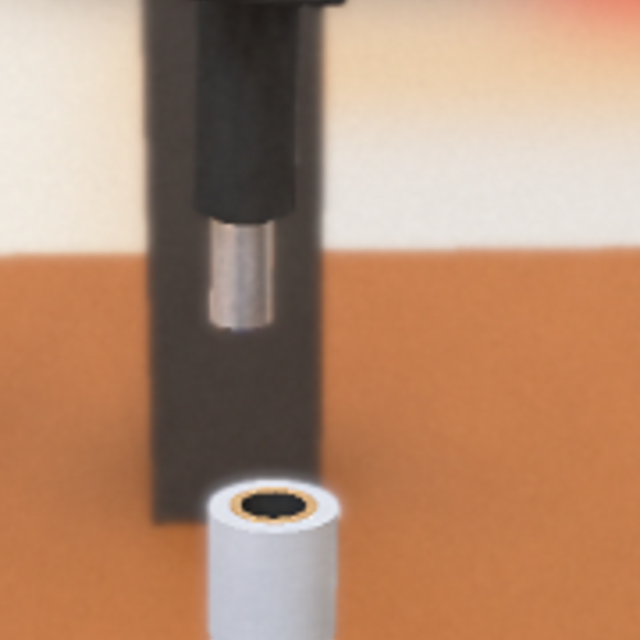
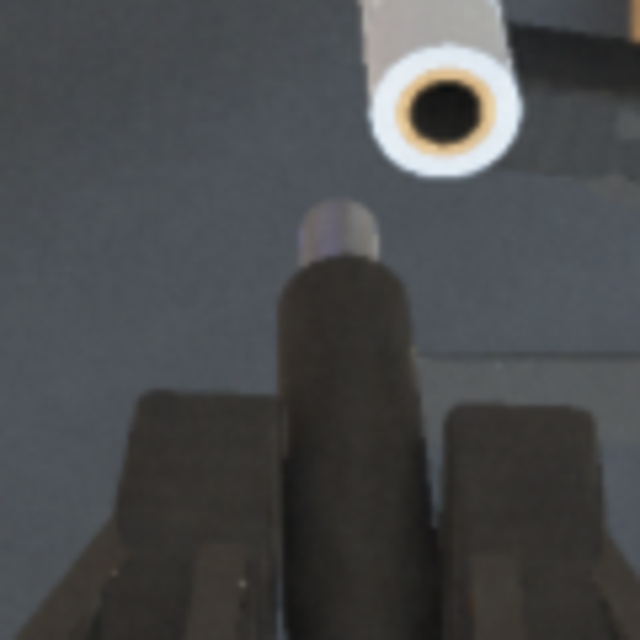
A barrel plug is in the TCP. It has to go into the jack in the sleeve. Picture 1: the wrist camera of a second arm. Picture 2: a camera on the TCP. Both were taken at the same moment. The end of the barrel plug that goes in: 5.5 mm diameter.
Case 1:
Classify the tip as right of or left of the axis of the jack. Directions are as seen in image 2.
left
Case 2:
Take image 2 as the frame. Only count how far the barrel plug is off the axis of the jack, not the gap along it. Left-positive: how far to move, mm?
-8.9 mm
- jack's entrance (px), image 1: (273, 505)
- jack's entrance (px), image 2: (445, 112)
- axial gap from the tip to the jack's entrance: 13.6 mm
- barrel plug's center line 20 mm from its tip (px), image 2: (349, 389)
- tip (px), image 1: (240, 328)
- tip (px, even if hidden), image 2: (337, 226)
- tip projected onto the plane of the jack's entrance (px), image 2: (331, 132)
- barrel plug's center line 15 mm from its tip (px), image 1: (244, 164)
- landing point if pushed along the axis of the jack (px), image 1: (239, 468)
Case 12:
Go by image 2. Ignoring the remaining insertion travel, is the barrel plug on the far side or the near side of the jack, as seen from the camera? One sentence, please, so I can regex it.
It is on the far side.
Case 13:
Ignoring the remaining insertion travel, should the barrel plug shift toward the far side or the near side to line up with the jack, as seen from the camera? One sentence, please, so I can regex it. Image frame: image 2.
It should shift toward the near side.
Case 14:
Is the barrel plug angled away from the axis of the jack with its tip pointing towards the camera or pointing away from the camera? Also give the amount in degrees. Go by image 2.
1° away
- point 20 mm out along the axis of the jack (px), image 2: (467, 254)
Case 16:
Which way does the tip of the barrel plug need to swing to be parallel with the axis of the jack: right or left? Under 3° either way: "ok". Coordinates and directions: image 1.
ok
